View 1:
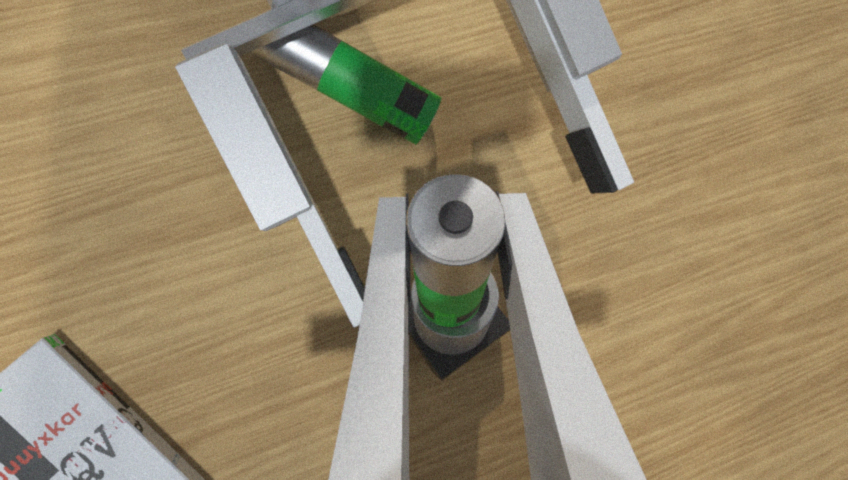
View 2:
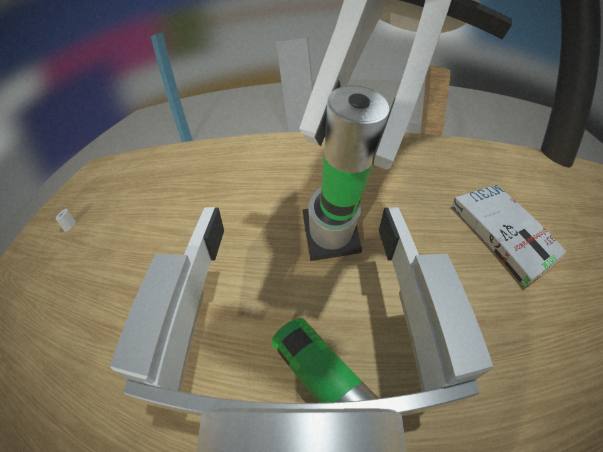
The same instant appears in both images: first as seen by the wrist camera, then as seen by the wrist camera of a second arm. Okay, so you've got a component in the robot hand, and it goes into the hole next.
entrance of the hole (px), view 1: [454, 293]
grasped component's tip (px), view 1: [449, 295]
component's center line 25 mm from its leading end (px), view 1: [451, 275]
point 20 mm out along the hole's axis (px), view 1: [457, 275]
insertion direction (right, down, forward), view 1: [0.02, 0.38, 0.93]
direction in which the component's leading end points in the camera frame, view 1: [0.03, 0.35, 0.94]
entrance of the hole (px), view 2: [334, 206]
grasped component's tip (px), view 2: [339, 203]
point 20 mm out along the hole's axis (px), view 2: [337, 187]
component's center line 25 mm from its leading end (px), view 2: [344, 177]
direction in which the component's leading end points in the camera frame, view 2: [0.02, 0.41, 0.91]
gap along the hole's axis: 2.5 mm
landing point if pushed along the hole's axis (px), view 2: [338, 205]
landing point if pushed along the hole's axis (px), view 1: [449, 297]
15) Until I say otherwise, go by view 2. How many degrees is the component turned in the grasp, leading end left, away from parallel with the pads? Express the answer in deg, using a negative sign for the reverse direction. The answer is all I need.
1
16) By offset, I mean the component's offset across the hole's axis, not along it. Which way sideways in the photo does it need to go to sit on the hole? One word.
left
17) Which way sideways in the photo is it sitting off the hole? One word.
right
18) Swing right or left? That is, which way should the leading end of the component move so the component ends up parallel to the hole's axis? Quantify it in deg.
1° right
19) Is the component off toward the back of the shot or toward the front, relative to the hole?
Toward the back
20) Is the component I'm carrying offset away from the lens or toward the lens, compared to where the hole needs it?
It's offset away from the lens.
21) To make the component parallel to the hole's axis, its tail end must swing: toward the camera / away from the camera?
toward
